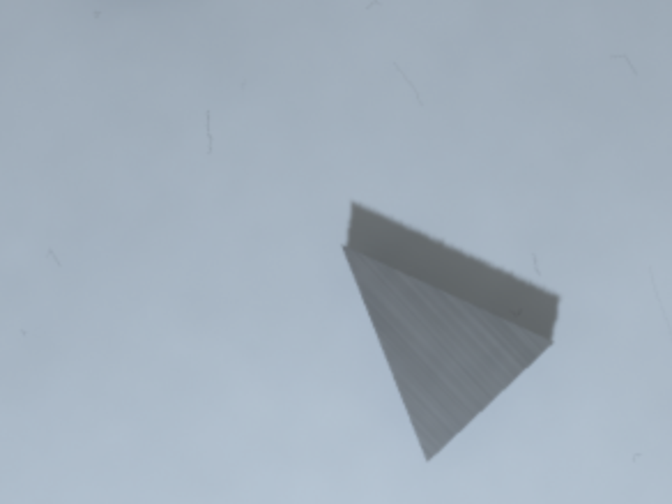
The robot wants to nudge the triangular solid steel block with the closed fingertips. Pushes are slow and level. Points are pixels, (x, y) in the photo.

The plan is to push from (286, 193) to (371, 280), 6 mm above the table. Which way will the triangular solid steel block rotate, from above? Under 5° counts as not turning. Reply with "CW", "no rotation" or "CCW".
no rotation
